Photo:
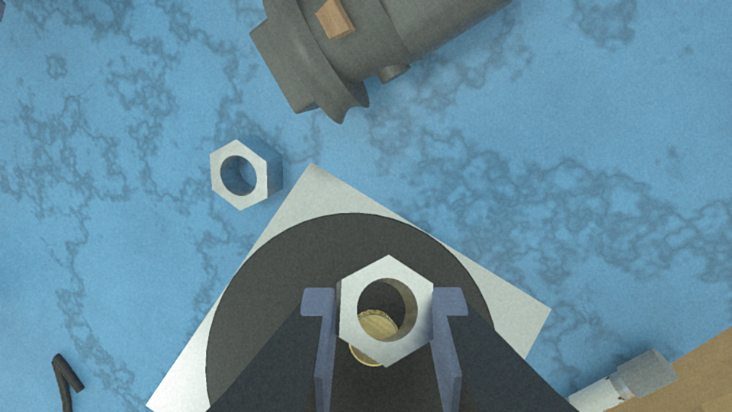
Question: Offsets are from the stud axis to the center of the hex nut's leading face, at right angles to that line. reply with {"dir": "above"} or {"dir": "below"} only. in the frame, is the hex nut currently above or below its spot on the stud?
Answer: {"dir": "above"}
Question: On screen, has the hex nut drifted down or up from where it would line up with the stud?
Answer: Up
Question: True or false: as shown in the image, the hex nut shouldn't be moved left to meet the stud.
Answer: False
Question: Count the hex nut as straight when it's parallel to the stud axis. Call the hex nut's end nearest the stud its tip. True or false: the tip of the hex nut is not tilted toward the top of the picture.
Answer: True
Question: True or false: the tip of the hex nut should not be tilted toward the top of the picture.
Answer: False
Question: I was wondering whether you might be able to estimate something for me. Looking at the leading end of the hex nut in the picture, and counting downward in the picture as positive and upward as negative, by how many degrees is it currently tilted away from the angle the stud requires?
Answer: +2°
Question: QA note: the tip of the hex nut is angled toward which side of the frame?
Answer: Left
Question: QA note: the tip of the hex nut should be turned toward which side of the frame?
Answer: Right
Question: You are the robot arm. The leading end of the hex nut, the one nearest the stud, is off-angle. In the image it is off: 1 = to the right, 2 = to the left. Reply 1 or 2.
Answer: 2
